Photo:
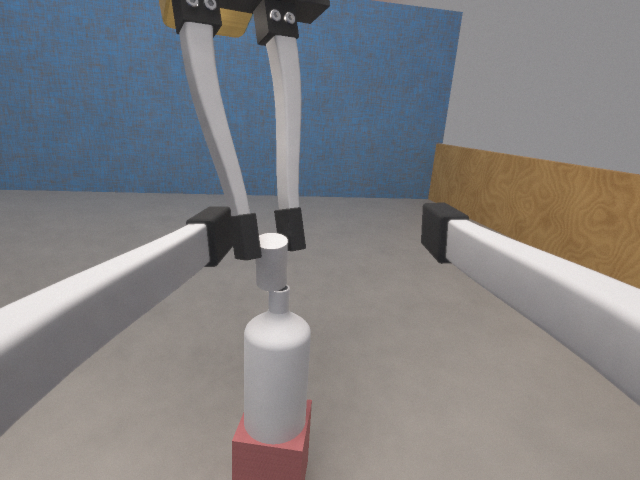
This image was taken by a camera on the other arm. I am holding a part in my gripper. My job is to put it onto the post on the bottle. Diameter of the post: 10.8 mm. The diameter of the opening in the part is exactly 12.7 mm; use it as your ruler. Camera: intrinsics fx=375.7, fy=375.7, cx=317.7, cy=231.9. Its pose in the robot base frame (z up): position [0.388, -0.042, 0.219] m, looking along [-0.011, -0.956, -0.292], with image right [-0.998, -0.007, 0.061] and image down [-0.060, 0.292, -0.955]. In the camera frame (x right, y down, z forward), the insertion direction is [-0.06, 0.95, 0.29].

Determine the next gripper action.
Swing the part's rear end 11.3° away from the viewer, pivoting on its bottom. Move the part 4 mm to the right and 2 mm toward the viewer. Then guide it straight on.
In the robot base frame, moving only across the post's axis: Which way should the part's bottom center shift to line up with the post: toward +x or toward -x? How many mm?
4 mm -x
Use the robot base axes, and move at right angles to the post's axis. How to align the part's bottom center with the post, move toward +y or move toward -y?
+y
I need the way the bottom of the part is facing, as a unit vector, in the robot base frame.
[0.00, -0.20, -0.98]
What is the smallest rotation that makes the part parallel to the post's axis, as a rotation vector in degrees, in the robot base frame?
[11, 0, 0]
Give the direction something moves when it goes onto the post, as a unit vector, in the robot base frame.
[0.00, 0.00, -1.00]
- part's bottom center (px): (271, 282)
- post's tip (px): (279, 287)
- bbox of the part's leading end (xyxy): [256, 273, 286, 291]
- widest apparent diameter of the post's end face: 21 px
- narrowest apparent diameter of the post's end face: 9 px
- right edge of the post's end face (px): (289, 287)
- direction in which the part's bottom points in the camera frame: [-0.06, 0.88, 0.47]
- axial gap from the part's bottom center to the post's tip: 2 mm
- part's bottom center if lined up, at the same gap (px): (279, 284)
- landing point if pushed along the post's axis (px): (271, 285)
